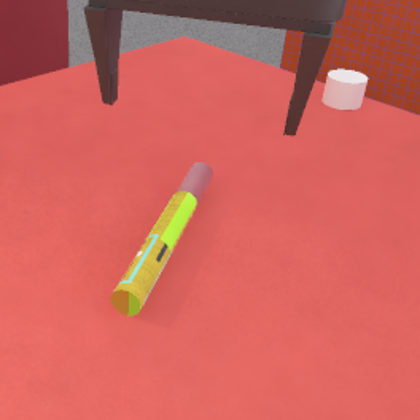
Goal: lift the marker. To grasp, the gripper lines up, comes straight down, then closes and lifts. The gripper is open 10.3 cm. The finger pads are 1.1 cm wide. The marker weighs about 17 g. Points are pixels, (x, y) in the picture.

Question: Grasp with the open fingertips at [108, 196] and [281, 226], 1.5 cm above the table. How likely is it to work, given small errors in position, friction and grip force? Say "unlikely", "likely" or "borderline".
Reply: unlikely
